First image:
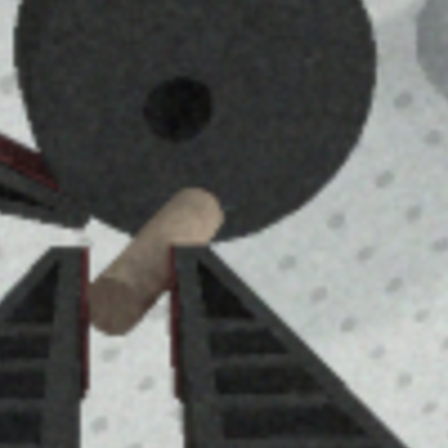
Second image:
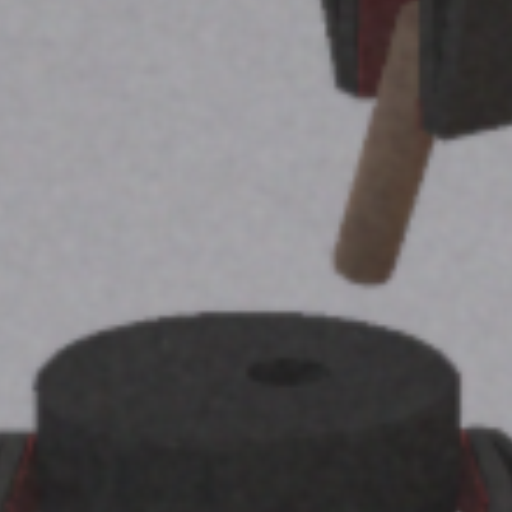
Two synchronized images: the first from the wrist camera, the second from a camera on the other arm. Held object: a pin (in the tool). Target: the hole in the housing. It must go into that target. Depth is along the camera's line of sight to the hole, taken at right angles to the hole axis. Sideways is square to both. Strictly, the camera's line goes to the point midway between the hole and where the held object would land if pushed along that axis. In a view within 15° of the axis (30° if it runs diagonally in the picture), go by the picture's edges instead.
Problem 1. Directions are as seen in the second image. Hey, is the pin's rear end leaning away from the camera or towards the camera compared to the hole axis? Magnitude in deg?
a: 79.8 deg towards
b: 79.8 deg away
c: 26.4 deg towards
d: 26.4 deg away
c
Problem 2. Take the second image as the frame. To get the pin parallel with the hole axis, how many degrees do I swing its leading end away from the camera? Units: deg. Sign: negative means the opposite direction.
-26.4
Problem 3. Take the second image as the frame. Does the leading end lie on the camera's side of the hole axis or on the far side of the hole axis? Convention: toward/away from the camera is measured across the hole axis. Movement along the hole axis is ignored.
Far side
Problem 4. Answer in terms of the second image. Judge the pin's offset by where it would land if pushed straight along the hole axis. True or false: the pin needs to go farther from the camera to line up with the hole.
False
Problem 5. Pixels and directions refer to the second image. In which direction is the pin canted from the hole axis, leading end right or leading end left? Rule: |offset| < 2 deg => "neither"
Left
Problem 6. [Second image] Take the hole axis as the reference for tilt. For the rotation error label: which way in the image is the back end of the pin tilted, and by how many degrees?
Right, 11.3°
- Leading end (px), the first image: (195, 213)
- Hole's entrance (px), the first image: (179, 109)
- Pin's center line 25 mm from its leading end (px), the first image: (126, 289)
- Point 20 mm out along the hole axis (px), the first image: (212, 175)
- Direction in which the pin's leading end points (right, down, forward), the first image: [0.31, -0.33, 0.89]
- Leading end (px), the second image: (363, 264)
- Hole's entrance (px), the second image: (287, 372)
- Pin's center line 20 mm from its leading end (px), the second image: (408, 108)
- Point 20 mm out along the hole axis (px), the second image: (288, 178)
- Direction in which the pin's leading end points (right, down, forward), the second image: [-0.20, 0.67, 0.71]
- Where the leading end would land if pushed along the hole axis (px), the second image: (361, 356)
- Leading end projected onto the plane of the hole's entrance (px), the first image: (179, 180)
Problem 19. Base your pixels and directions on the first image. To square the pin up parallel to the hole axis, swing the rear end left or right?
Right
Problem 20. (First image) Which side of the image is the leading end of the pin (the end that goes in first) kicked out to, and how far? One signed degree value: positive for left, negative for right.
-23.1°
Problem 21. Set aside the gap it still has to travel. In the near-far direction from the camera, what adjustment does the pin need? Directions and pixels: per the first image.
Move it nearer the camera.
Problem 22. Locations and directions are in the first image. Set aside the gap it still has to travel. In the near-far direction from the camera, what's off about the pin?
It's too far from the camera.
